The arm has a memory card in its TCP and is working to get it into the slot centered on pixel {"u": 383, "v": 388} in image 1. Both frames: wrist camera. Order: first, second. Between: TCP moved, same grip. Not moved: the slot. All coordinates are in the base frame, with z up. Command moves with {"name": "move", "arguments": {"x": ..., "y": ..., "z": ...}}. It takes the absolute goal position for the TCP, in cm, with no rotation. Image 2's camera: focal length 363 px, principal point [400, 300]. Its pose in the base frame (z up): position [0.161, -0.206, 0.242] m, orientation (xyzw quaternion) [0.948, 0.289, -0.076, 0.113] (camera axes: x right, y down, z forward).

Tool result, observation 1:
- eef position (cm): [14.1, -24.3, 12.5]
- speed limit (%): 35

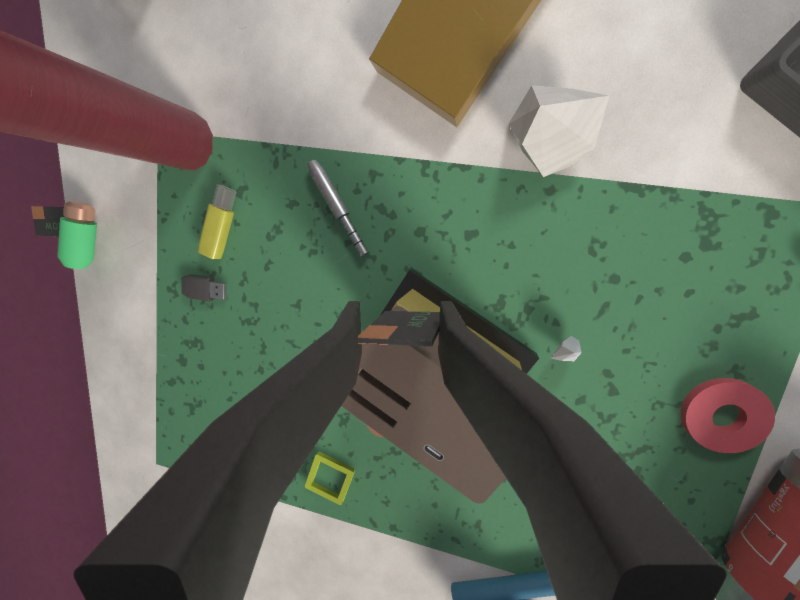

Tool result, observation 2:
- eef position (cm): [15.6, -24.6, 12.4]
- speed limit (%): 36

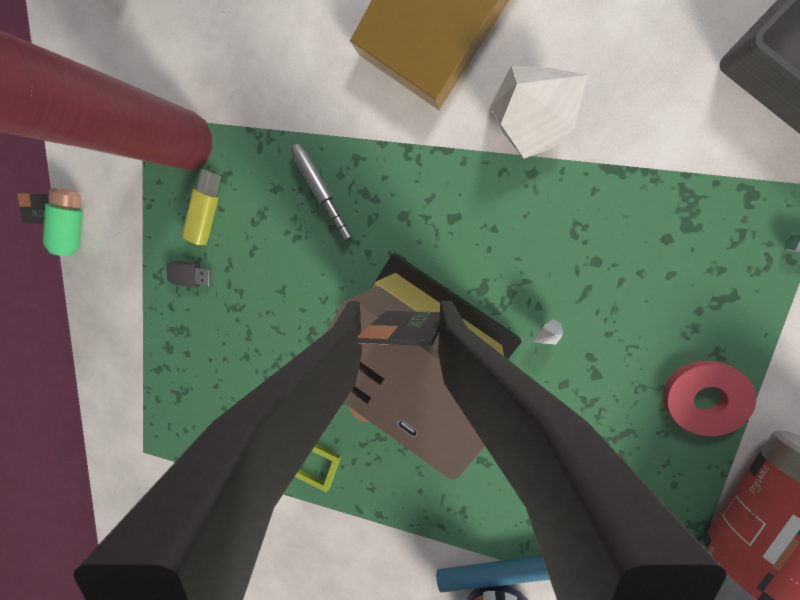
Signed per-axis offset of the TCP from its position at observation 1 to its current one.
[1.5, -0.3, -0.1]
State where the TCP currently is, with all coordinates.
[15.6, -24.6, 12.4]
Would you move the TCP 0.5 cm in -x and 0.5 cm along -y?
{"name": "move", "arguments": {"x": 15.1, "y": -25.1, "z": 12.4}}
